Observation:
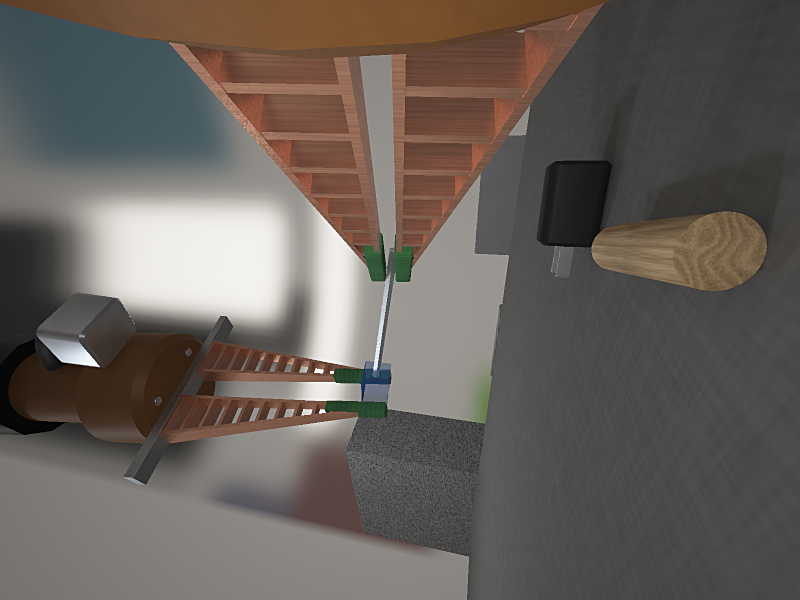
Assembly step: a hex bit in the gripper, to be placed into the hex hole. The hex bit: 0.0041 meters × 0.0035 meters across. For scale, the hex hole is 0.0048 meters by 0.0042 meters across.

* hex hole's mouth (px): x=376, y=373
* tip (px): x=375, y=375
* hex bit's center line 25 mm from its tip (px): x=381, y=339
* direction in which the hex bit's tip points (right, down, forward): [-0.14, 0.81, 0.57]

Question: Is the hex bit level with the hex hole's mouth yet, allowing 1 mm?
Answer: yes
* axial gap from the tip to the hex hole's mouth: 0.5 mm
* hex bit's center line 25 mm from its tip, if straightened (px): x=376, y=346
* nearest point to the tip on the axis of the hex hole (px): x=376, y=373
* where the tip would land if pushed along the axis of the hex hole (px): x=375, y=375

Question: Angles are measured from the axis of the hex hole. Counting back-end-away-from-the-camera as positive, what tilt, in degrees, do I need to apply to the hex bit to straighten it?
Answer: -12 degrees

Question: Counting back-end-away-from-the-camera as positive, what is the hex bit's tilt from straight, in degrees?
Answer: 12 degrees

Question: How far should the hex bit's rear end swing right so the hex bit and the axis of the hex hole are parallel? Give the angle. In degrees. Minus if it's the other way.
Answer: -4

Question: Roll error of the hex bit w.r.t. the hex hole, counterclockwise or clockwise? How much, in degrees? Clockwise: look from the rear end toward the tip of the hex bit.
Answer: Hard to tell from this view: probably between 5° clockwise and 31° counterclockwise. I'd look again from closer, or from another side.

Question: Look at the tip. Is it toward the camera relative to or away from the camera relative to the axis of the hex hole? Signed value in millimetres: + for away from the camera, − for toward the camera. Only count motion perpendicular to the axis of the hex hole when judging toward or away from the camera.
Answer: -1.1

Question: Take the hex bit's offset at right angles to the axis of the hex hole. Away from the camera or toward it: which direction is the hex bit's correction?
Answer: Away from the camera.
